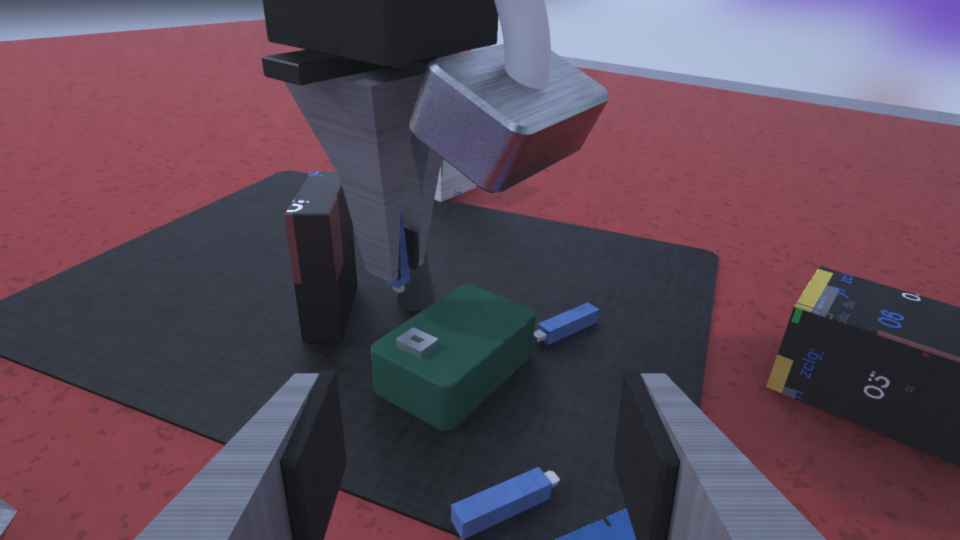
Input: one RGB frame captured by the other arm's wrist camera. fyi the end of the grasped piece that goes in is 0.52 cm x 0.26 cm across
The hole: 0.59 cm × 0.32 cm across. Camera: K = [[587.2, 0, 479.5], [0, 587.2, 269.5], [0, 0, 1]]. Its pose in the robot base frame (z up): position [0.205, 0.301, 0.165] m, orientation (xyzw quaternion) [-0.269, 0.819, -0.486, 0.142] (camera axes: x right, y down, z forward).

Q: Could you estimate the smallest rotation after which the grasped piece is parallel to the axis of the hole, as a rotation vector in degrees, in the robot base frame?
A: [6, 0, 0]
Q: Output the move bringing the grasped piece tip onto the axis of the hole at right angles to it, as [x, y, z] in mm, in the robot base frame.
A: [-24.7, 16.8, 0.0]
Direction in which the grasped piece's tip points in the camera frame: [0.03, 0.83, 0.55]
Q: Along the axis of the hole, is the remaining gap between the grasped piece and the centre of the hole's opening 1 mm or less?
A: No
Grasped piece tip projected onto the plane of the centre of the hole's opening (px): [399, 301]
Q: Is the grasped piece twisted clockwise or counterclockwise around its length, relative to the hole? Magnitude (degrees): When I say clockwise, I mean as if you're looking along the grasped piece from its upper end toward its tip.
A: Can't tell exactly from this view: probably between 15° clockwise and 16° counterclockwise. A closer look or another angle would help.
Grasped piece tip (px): [398, 290]
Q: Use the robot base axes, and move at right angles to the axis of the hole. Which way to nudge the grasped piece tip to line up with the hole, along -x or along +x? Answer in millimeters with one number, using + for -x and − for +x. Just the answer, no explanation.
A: 25
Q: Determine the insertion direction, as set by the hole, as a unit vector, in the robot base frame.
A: [0.00, 0.00, -1.00]
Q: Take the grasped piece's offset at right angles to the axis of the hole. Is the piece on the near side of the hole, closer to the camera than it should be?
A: No
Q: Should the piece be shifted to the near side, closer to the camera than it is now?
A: Yes
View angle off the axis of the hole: 54°
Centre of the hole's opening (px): [416, 339]
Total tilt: 6°
